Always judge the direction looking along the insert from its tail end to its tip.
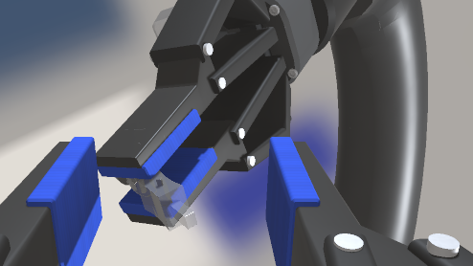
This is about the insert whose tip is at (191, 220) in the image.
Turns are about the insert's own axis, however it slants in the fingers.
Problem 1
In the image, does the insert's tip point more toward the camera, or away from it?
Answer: toward
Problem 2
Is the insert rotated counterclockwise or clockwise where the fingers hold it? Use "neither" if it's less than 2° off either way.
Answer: counterclockwise
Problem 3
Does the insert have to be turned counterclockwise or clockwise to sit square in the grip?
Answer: clockwise
